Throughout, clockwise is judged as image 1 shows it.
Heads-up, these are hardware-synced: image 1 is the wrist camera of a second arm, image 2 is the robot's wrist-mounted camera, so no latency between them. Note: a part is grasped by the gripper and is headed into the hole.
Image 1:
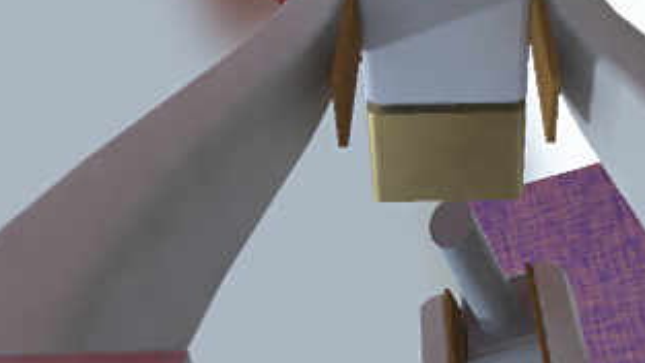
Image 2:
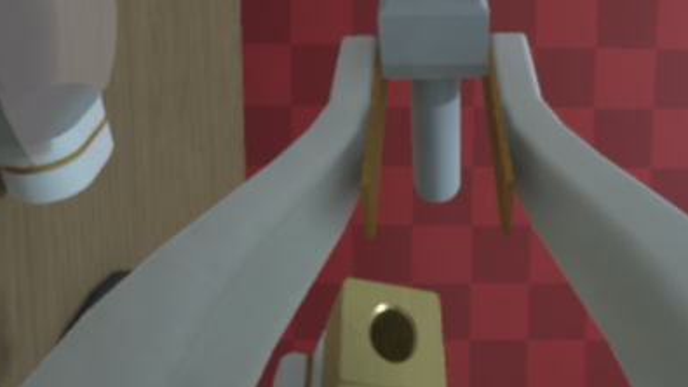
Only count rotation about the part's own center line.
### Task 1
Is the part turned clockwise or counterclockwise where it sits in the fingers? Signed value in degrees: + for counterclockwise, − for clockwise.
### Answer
0

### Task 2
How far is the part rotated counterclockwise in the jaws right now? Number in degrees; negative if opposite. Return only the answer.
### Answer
0
